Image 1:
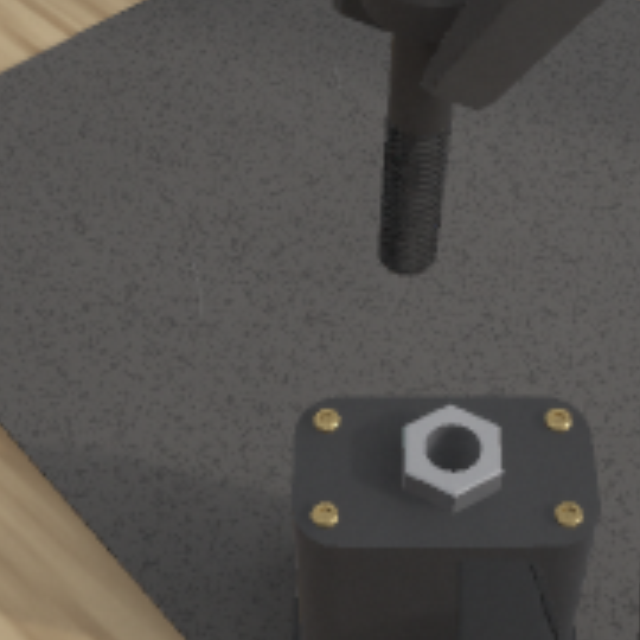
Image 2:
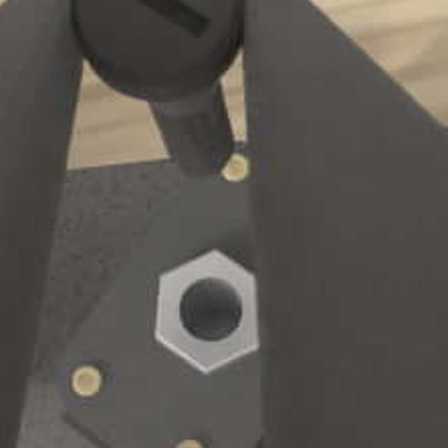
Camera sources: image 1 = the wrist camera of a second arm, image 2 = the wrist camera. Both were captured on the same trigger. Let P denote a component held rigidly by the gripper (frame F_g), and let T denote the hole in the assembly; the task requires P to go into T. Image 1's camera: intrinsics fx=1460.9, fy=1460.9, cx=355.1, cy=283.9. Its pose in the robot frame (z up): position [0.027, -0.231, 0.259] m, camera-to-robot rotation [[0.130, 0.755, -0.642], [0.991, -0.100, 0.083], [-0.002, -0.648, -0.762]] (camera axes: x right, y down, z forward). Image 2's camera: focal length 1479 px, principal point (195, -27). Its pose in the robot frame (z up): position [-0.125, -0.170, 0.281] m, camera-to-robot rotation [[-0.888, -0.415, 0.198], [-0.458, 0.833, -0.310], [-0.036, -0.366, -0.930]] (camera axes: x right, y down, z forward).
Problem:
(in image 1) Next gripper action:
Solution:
Shift the component 8.4 mm right and 6.5 mm to the far side. Then push it straight in.
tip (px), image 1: (407, 254)
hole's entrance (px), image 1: (452, 447)
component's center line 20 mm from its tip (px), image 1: (416, 150)
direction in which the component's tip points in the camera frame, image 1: [-0.03, 0.62, 0.78]
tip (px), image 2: (201, 145)
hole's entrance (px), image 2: (210, 309)
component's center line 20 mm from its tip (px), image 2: (186, 97)
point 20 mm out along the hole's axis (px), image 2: (206, 286)
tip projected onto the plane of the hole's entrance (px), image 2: (212, 238)
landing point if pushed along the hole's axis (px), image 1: (398, 477)
